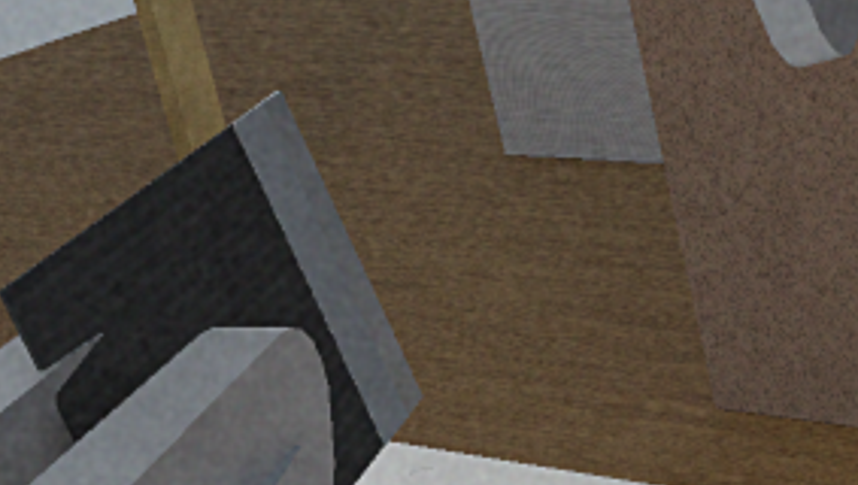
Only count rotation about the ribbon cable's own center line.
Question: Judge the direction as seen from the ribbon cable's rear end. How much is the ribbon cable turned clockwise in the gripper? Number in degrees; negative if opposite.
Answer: -20
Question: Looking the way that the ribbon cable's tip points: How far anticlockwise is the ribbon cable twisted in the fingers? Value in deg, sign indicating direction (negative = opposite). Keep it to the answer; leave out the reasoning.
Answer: 20
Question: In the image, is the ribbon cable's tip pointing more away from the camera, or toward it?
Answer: away
